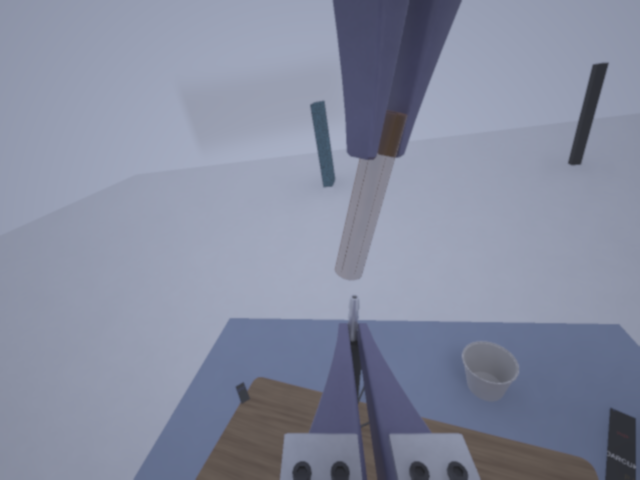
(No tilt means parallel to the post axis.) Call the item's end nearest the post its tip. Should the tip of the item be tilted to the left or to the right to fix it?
The tip should be tilted to the right.
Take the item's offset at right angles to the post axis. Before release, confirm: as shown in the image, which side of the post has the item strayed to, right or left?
Left
